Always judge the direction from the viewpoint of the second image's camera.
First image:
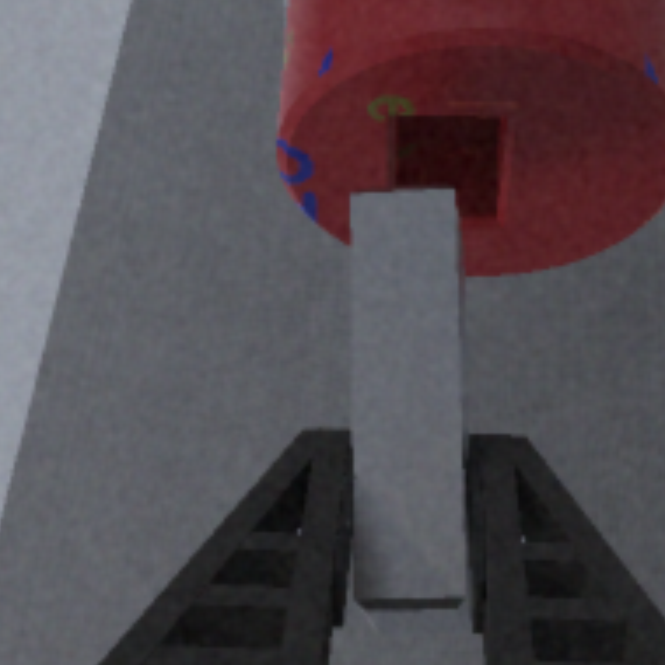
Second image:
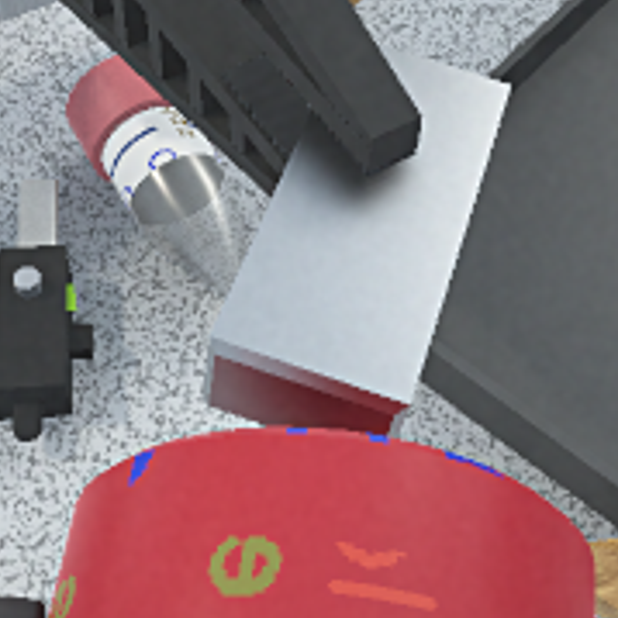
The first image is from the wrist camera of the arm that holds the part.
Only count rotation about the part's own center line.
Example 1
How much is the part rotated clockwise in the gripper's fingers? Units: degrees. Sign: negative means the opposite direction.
+5.0
